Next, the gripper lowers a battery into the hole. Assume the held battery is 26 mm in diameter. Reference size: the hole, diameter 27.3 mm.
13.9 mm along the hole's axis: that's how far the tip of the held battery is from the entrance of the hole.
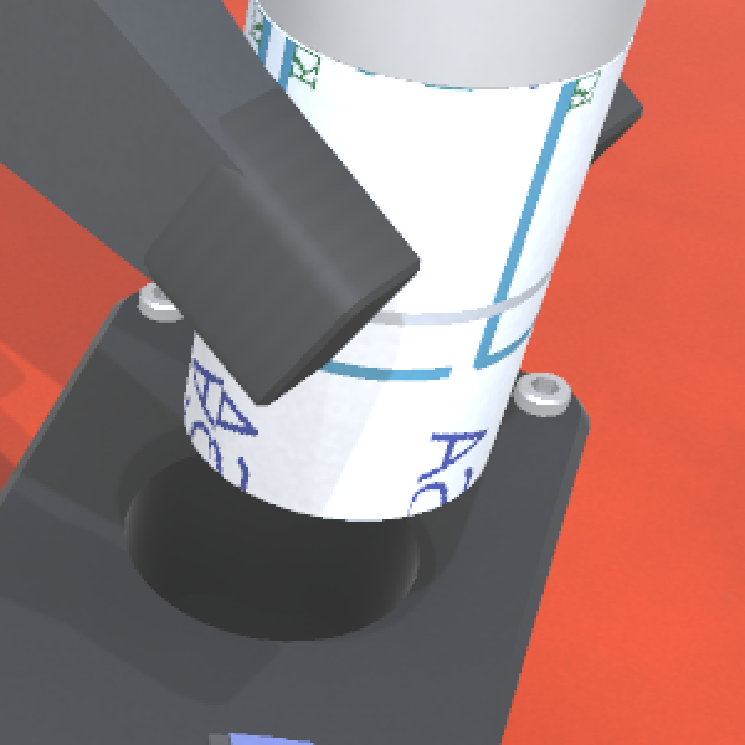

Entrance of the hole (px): x=271, y=539
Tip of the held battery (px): x=334, y=426
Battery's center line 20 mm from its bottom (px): x=391, y=200
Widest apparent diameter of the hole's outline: 295 px
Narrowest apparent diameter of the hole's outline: 190 px
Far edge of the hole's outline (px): x=293, y=451
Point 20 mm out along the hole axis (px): x=314, y=348
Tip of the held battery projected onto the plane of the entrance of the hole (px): x=302, y=553
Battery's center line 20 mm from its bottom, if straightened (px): x=391, y=202
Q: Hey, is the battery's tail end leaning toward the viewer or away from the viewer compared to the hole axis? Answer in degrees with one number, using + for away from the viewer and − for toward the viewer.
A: 1
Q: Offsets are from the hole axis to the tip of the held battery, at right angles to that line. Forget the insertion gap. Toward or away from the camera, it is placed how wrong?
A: Too much toward the camera
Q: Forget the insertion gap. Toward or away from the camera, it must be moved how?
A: Away from the camera
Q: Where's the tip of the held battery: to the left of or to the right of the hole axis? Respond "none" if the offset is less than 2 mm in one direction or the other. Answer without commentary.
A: Right
